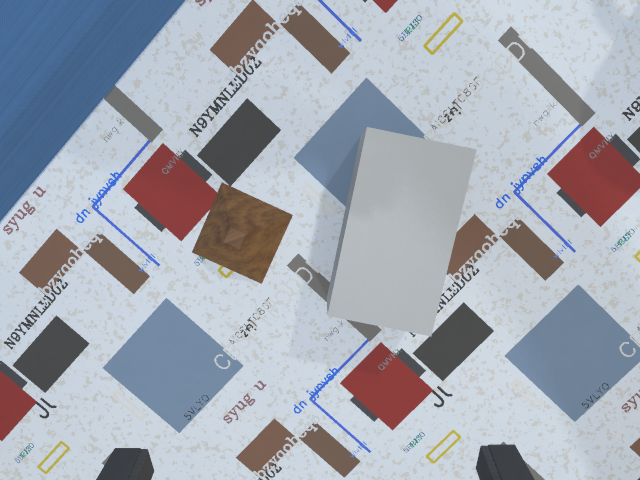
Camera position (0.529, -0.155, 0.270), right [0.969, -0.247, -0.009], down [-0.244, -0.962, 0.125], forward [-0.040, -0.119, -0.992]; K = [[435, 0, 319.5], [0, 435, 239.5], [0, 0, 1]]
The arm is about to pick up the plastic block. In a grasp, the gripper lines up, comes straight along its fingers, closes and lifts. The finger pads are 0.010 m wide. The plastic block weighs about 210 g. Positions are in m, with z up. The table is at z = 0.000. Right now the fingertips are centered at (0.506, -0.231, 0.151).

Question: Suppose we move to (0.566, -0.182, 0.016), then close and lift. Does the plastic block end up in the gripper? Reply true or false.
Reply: true

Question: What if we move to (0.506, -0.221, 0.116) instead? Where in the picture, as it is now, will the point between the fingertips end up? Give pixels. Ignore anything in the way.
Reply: (309, 373)

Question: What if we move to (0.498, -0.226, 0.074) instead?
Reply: (298, 350)

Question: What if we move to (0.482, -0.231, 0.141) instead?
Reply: (241, 455)

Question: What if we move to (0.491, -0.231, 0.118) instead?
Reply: (276, 412)

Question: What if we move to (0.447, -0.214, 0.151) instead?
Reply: (107, 448)

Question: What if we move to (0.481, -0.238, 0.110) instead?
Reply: (257, 421)

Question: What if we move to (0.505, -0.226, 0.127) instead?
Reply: (309, 401)
